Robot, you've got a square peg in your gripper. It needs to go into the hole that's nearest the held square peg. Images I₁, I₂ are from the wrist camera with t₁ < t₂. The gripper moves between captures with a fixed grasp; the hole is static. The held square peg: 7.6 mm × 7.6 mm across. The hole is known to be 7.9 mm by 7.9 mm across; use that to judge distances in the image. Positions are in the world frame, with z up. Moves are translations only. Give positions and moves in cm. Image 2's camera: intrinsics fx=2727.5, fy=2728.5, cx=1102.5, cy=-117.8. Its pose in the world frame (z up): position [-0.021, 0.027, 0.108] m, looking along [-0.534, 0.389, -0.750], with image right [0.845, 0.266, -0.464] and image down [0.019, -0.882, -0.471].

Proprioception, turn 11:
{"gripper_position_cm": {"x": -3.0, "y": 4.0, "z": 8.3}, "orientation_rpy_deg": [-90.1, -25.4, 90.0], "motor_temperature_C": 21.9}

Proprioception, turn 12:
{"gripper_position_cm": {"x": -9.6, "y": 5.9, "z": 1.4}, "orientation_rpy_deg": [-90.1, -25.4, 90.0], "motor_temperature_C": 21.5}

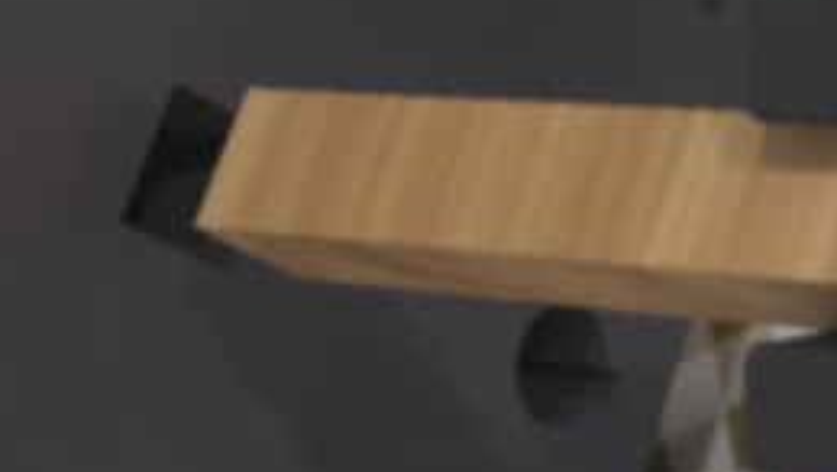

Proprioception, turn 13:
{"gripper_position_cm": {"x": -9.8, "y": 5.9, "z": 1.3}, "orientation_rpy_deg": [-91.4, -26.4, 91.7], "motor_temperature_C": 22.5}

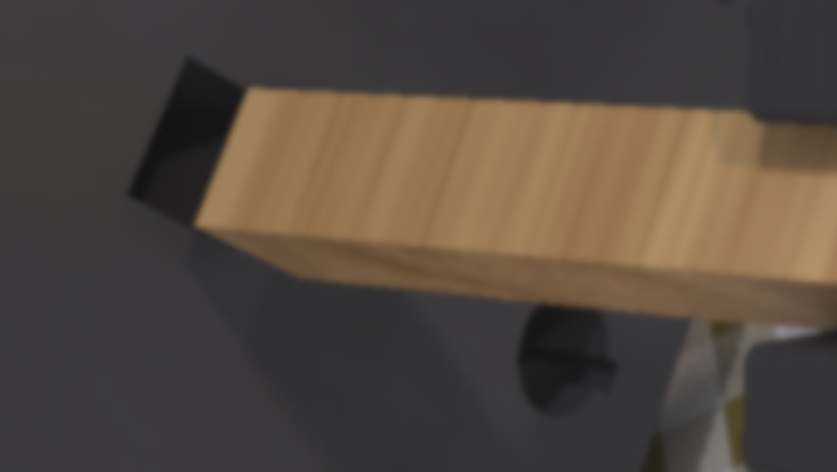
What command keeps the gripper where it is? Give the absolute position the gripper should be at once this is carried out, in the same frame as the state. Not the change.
{"x": -9.8, "y": 5.9, "z": 1.3}
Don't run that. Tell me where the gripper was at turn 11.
{"x": -3.0, "y": 4.0, "z": 8.3}
